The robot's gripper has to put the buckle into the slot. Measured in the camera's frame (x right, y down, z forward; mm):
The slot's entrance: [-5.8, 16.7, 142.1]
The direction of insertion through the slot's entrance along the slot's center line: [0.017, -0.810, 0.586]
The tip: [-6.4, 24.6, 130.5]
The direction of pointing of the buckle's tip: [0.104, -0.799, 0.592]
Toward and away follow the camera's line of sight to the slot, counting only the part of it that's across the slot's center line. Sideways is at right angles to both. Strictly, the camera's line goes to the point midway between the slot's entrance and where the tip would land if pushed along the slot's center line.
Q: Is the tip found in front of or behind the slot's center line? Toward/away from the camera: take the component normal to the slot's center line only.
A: in front

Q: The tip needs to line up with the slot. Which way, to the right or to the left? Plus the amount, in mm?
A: right, 1 mm

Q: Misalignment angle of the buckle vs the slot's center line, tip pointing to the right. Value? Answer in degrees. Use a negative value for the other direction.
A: 5

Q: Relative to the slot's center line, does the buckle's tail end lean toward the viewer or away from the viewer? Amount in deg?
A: 0 degrees
